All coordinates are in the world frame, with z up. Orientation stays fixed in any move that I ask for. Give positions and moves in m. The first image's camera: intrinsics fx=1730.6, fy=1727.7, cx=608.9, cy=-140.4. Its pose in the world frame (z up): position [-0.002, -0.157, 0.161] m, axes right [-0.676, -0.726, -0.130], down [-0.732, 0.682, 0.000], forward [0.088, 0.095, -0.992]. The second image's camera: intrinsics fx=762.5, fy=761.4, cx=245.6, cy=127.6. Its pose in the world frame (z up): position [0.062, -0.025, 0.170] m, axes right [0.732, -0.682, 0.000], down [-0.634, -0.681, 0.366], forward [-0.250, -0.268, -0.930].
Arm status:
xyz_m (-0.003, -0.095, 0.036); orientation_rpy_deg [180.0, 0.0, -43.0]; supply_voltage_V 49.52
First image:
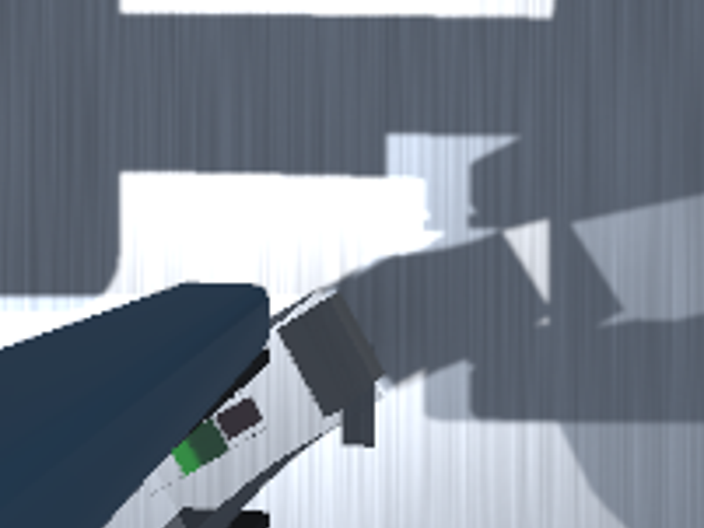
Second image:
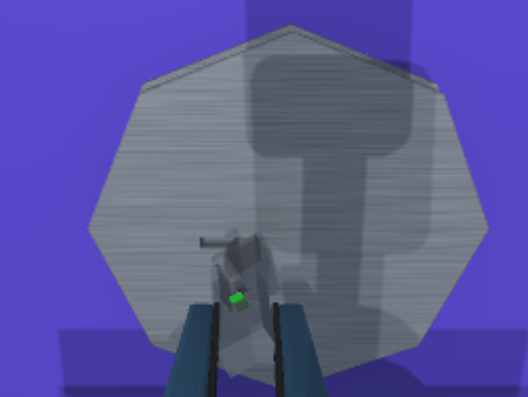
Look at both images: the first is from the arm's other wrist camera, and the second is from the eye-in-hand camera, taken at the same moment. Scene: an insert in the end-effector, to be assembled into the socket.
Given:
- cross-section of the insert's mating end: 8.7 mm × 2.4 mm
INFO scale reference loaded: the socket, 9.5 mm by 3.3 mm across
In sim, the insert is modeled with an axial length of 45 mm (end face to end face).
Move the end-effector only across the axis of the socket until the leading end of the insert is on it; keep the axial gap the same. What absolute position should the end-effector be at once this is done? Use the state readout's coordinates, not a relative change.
(-0.007, -0.091, 0.036)
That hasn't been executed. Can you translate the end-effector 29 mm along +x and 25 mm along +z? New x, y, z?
(0.026, -0.095, 0.061)
